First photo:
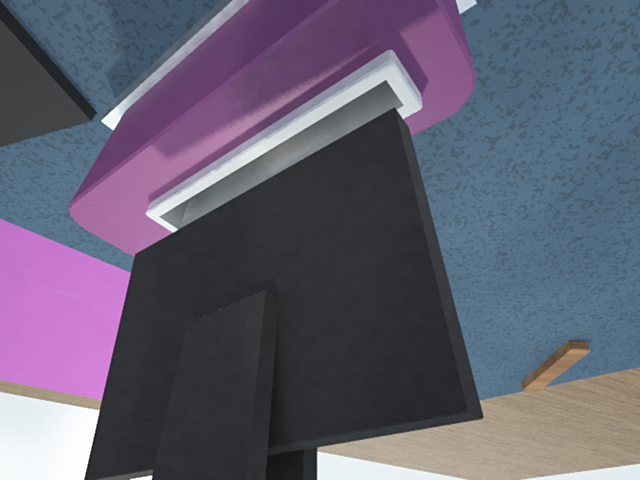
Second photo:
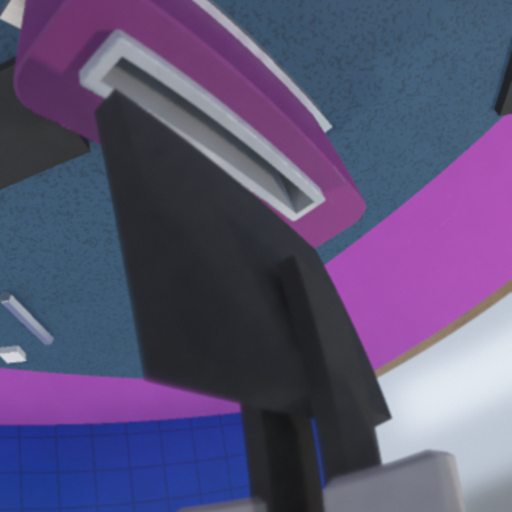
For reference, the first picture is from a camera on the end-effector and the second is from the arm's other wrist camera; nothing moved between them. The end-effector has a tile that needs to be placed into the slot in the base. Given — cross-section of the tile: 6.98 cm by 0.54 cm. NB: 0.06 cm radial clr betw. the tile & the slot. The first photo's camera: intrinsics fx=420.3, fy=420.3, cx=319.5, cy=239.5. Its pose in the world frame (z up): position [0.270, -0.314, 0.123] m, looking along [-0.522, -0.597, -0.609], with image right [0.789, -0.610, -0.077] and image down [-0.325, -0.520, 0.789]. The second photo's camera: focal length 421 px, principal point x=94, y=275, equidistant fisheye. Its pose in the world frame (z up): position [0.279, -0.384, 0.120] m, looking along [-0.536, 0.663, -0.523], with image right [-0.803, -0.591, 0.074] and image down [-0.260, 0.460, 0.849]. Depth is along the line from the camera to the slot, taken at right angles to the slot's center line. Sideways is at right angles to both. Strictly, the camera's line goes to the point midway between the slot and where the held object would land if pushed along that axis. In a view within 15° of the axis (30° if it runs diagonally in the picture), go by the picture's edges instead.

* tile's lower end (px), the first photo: x=250, y=200
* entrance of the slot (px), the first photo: x=260, y=170
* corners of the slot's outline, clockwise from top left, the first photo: x=158, y=216, x=386, y=79, x=404, y=105, x=178, y=229
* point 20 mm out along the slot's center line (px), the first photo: x=244, y=238
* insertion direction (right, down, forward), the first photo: [0.08, -0.79, 0.61]
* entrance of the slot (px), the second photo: x=233, y=150
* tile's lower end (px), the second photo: x=233, y=193
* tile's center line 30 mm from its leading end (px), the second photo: x=287, y=311
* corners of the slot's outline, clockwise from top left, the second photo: x=122, y=55, x=314, y=201, x=296, y=214, x=99, y=81
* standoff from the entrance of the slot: 12.6 mm
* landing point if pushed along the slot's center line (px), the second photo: x=218, y=152
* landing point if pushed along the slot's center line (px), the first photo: x=260, y=159

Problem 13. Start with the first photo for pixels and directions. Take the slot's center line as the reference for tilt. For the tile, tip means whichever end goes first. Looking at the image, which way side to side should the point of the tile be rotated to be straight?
Right

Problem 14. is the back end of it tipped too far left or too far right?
right

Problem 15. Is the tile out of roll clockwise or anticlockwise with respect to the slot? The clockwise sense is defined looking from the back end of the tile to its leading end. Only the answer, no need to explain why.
clockwise

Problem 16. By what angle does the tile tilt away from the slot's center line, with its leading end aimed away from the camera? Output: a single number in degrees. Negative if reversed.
-1

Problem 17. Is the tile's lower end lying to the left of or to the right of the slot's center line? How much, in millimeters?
left, 0.7 mm

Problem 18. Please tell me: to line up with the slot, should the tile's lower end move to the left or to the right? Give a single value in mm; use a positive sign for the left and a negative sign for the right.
-0.7

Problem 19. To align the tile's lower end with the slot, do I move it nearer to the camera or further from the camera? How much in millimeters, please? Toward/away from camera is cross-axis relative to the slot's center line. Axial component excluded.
further, 3.5 mm

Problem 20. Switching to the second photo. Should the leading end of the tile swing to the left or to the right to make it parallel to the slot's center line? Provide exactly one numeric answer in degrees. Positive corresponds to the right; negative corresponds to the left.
+5
